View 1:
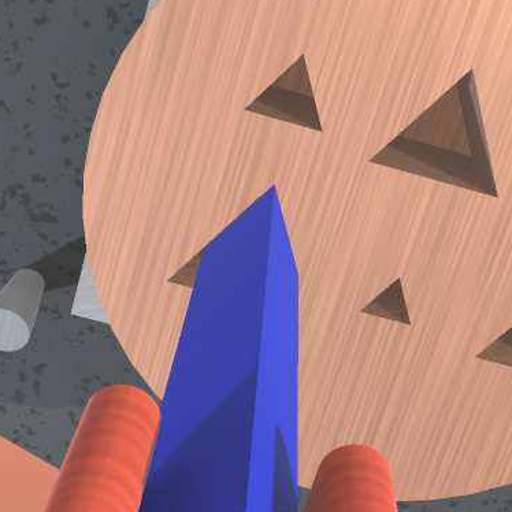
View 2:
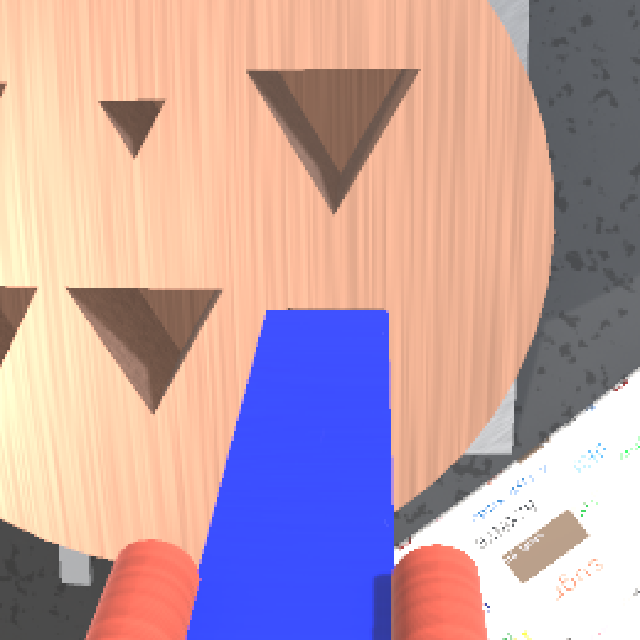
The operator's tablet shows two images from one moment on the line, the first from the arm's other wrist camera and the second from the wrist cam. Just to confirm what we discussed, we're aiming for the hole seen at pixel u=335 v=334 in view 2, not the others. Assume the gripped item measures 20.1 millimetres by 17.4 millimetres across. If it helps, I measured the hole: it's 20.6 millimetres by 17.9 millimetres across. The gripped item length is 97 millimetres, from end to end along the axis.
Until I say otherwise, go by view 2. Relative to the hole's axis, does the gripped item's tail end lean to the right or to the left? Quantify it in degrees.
0°
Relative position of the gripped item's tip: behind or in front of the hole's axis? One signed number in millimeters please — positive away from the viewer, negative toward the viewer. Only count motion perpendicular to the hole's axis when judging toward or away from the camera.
-18.1
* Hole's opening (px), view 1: [289, 98]
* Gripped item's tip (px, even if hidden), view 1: [259, 234]
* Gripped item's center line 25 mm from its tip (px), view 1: [252, 288]
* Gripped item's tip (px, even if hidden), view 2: [327, 341]
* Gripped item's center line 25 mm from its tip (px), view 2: [320, 407]
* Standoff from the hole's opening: 46.9 mm
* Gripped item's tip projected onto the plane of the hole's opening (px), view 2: [338, 253]
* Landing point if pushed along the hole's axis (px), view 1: [267, 164]
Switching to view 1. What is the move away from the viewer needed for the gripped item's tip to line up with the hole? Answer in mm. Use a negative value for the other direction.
-17.6
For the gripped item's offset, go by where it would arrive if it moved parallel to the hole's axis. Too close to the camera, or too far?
Too far.
